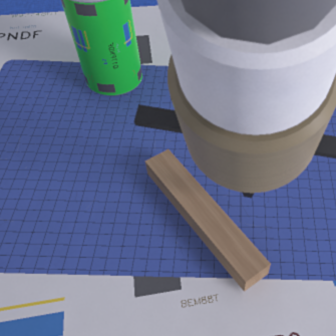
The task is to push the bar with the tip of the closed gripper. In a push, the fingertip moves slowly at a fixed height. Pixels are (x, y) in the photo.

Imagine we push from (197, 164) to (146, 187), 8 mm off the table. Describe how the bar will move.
It slides, and turns counterclockwise by about 30° (seen from above).
